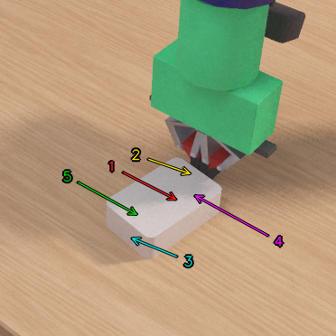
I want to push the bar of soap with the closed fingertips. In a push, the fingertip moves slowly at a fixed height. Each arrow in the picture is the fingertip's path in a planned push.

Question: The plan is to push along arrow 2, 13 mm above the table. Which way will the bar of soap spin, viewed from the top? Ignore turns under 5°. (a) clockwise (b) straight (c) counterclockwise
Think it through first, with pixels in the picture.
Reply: The push goes from (148, 159) to (189, 173).
In the picture, it goes mostly right.
The center of mass is at (163, 206).
The push's line passes above the center of mass.
Pushing right, above the center of mass, turns it clockwise.
Answer: a
